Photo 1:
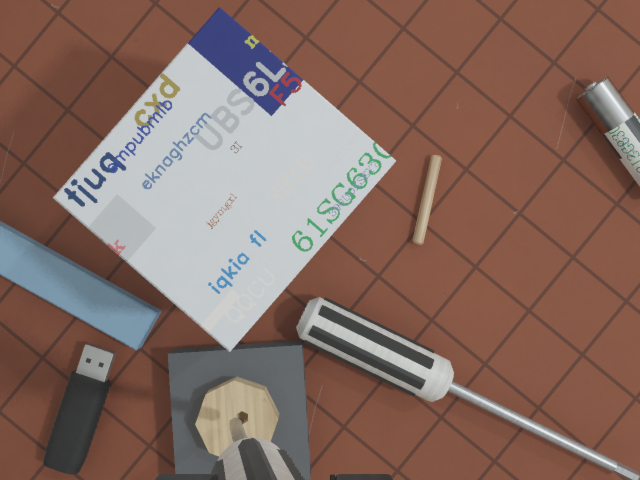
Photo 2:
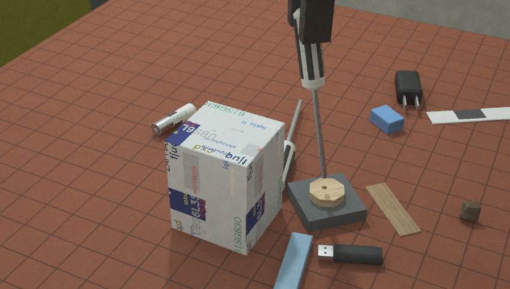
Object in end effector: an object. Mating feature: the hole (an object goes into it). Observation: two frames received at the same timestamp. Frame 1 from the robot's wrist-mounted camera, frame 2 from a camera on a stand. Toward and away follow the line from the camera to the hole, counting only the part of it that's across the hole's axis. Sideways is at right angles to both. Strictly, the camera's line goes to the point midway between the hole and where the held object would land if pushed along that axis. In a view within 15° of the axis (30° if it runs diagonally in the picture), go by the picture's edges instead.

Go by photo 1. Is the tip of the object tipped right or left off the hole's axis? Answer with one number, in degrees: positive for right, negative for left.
-6
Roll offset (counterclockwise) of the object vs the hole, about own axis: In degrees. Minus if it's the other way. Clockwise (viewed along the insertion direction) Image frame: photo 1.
-4
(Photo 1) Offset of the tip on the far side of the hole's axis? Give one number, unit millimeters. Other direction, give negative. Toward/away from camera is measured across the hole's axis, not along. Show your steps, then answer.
Photo 1: tip at (235, 423), hole at (242, 417)
Photo 2: tip at (324, 177), hole at (324, 187)
Let g be the gap along the axis, d the offset away from photo 1's camera, and s the offset to the right in photo 1
s ≈ -1.5 mm
In photo 1 it looks 2.8 mm out along the axis: 0.28 g + 0.96 d + 0.01 s = 2.8
In photo 2 it looks 8.3 mm out along the axis: 0.78 g - 0.03 d + 0.63 s = 8.3
Solving: g = 11.8 mm, d = -0.5 mm
Answer: -0.5
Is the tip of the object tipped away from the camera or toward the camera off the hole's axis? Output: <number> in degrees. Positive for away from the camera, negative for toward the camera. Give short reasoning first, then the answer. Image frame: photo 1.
Tip at (235, 423)
50 mm back along its center line: (243, 448)
If it were straight, that would be at (213, 471)
The difference has a component of 31.6 px toward the camera
At about 3.51 px/mm, that's 31.6 / 3.51 = 9.0 mm
Its tail end leans asin(9.0 / 50) = 10° that way, so its tip points away from the camera
Answer: 10
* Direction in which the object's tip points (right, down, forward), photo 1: [-0.17, 0.12, 0.98]
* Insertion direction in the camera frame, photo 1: [0.00, 0.00, 1.00]
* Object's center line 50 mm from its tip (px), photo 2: (318, 124)
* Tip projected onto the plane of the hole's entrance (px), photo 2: (323, 188)
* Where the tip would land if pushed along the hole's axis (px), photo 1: (239, 414)
